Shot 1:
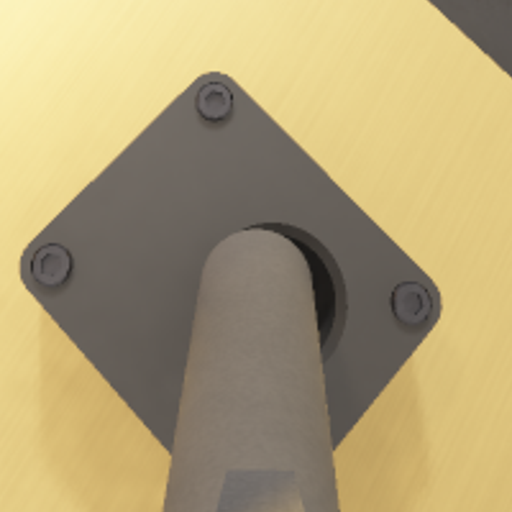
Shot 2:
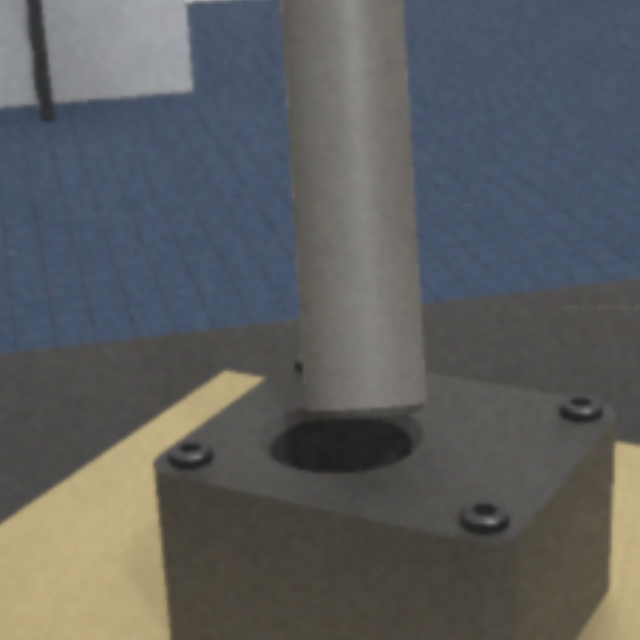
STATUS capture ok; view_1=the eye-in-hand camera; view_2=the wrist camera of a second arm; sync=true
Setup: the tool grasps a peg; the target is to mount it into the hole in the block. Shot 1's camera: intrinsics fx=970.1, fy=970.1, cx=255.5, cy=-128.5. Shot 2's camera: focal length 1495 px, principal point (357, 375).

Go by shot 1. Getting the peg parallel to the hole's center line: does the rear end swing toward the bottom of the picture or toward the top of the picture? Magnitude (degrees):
21.3° up
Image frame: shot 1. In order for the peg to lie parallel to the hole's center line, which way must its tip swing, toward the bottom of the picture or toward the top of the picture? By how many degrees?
21.3° down
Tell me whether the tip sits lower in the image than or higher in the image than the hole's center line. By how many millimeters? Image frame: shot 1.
3 mm higher
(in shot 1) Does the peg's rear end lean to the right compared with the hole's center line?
No
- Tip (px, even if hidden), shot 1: (256, 282)
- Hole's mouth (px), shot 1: (273, 302)
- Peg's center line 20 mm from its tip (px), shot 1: (255, 336)
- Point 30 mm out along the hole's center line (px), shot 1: (292, 307)
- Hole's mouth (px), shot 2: (341, 435)
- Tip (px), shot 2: (366, 414)
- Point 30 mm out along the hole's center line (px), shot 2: (333, 251)
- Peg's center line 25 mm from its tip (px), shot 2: (356, 250)
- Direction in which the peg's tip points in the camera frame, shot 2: [0.06, 1.00, 0.03]
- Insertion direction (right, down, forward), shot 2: [0.03, 0.92, 0.40]
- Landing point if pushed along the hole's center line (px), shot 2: (367, 440)
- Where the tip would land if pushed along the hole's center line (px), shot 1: (254, 282)
